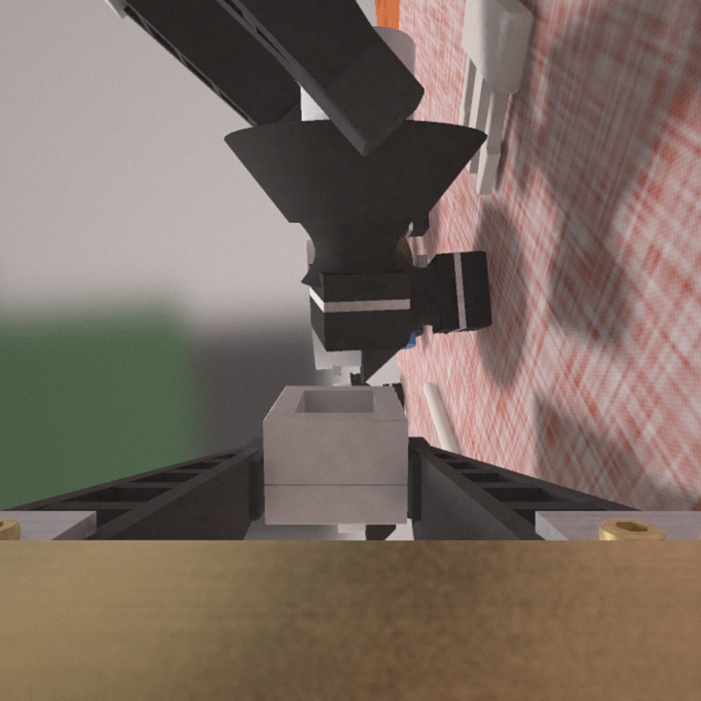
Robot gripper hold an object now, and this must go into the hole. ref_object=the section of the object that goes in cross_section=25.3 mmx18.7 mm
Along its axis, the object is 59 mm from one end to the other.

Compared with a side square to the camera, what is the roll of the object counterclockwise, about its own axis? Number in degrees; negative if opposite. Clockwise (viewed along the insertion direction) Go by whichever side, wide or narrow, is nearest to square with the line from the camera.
+12

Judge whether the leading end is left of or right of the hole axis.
Right

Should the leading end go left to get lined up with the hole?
Yes

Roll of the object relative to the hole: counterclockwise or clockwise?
Counterclockwise

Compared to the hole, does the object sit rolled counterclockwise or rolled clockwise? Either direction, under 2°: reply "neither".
Counterclockwise

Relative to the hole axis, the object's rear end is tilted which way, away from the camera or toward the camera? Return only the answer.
Toward

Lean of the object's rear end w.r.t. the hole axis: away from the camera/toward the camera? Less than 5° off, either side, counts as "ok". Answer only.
Toward

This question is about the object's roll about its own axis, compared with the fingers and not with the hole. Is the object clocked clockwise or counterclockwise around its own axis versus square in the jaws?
Counterclockwise

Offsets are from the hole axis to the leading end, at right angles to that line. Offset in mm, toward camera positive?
4 mm

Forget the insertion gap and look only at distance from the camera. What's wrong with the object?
Too close to the camera.
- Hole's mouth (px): [337, 400]
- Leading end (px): [355, 337]
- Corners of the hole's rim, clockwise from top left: [304, 390], [373, 390], [378, 412], [294, 412]
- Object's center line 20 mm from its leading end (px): [355, 253]
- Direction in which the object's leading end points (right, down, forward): [0.01, 0.97, 0.26]
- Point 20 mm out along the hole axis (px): [337, 321]
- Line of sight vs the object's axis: 77°
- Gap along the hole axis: 16 mm
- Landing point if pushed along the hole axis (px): [355, 404]
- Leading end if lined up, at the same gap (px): [337, 335]
